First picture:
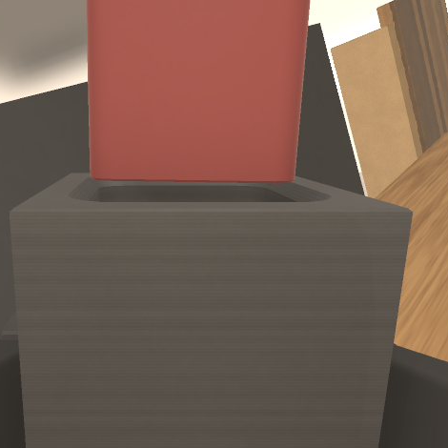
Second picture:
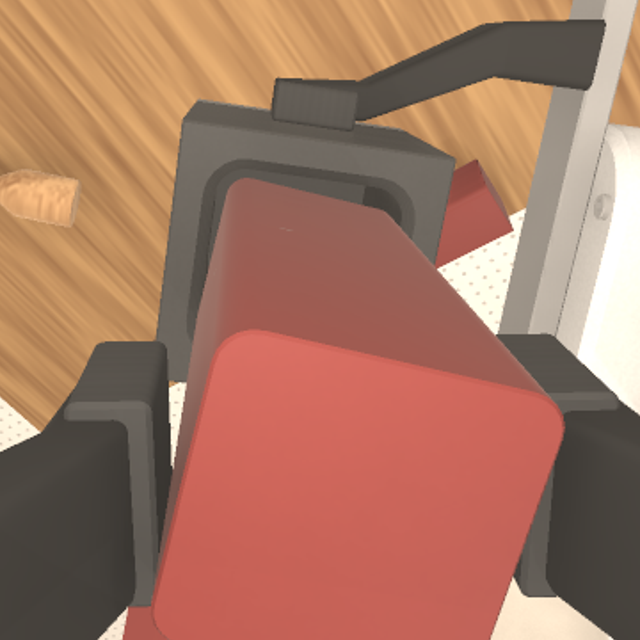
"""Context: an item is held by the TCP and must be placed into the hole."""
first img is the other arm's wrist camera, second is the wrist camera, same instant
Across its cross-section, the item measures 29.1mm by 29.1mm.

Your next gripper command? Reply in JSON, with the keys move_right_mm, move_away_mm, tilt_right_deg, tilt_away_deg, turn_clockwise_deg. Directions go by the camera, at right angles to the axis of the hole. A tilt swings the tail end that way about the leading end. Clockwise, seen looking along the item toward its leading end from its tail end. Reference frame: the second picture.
{"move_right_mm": 0.9, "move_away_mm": 0.4, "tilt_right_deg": 0, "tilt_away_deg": 0, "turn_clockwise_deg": -6}
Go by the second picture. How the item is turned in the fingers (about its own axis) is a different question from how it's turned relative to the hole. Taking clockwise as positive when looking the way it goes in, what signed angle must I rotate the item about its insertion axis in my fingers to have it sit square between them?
-15°
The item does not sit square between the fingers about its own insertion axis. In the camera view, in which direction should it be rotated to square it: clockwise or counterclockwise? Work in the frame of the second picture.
Counterclockwise
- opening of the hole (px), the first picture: (189, 185)
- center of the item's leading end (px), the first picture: (189, 172)
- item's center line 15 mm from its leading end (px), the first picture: (192, 77)
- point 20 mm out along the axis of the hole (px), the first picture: (192, 56)
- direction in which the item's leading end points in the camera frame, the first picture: [0.00, 0.97, 0.24]
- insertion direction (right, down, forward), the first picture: [0.00, 0.97, 0.24]
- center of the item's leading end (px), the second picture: (294, 274)
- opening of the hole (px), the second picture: (299, 272)
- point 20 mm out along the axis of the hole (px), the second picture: (308, 307)
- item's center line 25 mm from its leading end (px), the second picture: (305, 320)
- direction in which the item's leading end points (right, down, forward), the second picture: [-0.02, -0.24, 0.97]
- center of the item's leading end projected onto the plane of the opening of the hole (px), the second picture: (293, 271)
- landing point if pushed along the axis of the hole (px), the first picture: (189, 184)
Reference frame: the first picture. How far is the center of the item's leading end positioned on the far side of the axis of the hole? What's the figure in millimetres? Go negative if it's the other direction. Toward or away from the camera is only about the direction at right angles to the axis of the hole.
1
